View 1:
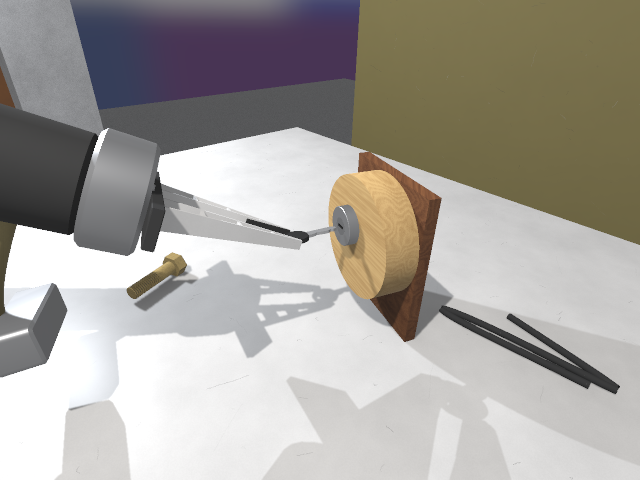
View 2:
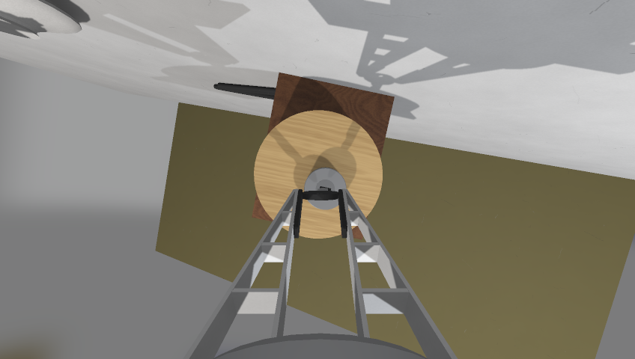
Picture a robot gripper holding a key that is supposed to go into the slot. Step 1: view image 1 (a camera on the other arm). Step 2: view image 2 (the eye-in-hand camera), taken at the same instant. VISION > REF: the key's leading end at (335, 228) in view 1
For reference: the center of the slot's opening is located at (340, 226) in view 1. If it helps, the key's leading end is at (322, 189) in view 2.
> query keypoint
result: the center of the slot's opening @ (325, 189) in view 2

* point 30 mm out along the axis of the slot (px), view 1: (302, 233)
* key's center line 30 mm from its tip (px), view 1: (298, 237)
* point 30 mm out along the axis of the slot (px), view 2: (326, 195)
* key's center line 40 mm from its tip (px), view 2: (319, 196)
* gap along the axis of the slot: 4.7 mm
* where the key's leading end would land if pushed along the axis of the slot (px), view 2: (322, 188)
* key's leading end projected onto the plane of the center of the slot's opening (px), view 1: (341, 227)
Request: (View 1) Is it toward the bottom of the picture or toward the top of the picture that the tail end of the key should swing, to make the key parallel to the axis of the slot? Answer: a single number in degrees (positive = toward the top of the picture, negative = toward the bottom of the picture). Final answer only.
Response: 2.2
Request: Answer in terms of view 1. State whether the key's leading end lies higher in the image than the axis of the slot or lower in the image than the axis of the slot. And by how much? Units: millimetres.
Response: lower, 0.9 mm
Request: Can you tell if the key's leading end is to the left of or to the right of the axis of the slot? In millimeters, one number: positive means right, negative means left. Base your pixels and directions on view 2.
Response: -1.8
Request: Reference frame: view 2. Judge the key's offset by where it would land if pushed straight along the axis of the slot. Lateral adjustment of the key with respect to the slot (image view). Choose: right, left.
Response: Right
